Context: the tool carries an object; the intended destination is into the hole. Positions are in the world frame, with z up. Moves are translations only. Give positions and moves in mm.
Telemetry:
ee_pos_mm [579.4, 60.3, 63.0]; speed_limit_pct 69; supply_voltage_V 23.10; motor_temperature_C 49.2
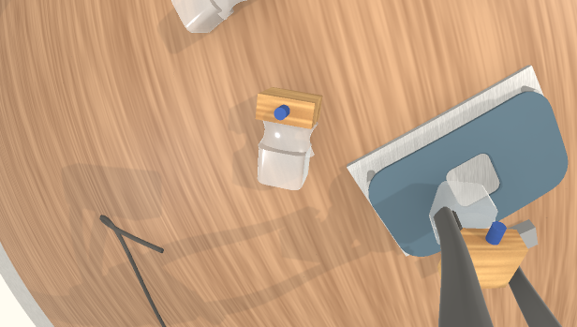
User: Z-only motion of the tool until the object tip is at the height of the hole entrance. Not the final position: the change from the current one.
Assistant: [0.0, 0.0, -10.1]
